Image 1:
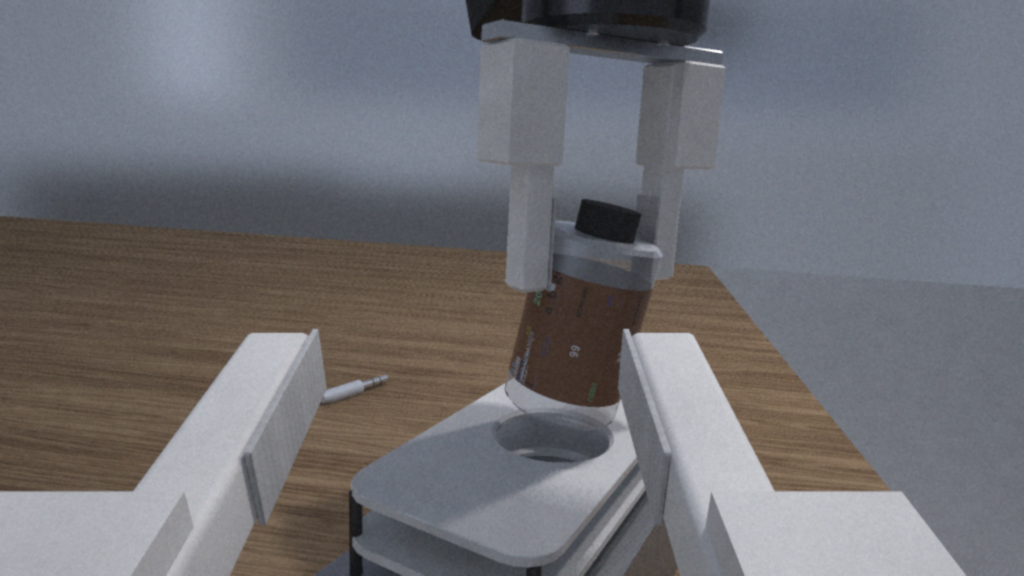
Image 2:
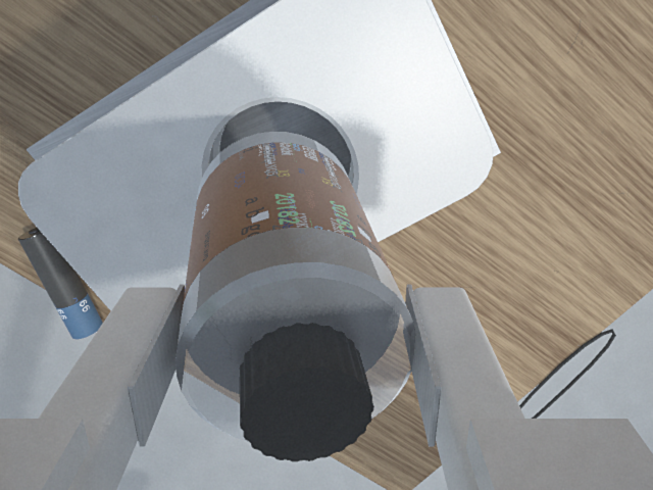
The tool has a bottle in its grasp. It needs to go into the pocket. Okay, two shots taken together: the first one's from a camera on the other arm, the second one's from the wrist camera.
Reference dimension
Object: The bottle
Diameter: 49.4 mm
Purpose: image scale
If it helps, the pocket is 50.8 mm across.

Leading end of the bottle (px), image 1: (558, 404)
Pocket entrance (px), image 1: (552, 432)
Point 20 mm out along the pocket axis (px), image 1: (555, 390)
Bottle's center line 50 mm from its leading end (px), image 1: (587, 295)
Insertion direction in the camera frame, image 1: [-0.05, 0.97, 0.22]
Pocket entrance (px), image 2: (280, 177)
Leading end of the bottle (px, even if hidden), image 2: (275, 203)
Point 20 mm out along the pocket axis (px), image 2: (275, 197)
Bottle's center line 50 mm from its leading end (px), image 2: (289, 294)
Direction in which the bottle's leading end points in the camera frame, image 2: [-0.15, -0.51, 0.85]
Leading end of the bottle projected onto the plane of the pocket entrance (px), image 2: (279, 188)
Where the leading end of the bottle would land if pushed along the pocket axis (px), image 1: (556, 436)
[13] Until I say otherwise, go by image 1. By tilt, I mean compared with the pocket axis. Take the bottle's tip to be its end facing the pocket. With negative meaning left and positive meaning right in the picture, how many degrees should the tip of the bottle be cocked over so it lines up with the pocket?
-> 10°
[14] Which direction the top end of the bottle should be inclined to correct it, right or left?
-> It should be inclined to the left.
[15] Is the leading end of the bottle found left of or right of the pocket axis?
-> Right
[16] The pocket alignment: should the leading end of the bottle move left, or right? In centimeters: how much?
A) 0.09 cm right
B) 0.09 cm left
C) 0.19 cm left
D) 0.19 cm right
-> C
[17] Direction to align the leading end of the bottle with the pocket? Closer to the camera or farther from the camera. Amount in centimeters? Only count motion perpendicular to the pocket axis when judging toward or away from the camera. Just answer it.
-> Farther, 0.34 cm
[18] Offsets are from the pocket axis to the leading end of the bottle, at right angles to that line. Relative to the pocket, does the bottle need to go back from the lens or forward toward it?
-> Back from the lens, 3.4 mm.
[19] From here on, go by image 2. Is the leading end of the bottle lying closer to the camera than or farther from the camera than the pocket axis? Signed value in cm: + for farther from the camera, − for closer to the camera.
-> 0.38
